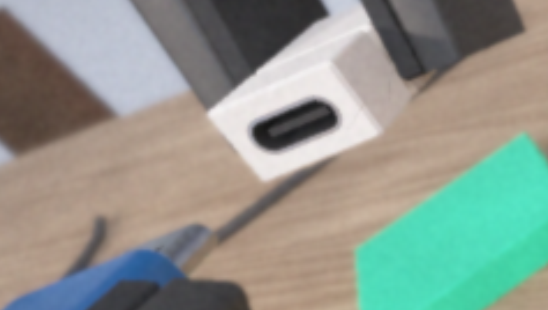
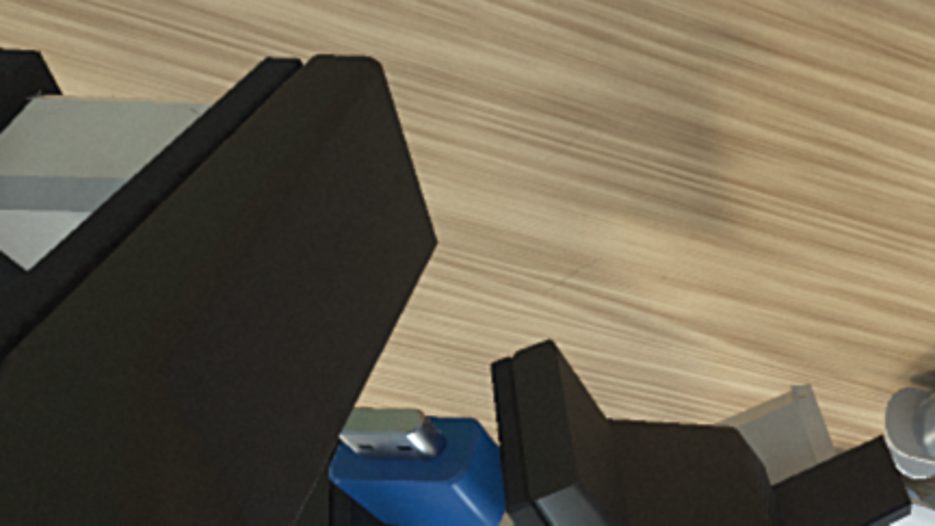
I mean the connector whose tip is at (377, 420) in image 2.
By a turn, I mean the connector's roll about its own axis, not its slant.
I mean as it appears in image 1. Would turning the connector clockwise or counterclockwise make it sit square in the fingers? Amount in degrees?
25° clockwise
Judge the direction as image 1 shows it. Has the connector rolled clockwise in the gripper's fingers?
no
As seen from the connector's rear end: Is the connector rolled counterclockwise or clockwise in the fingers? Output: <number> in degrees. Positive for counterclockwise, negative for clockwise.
25
